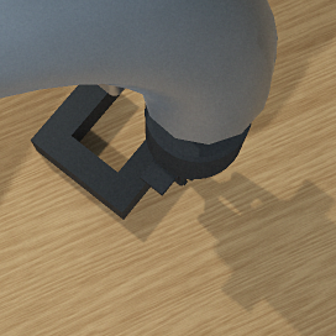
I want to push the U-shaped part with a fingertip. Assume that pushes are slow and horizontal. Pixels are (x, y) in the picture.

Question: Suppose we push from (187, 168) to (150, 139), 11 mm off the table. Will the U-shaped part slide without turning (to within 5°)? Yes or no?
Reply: No
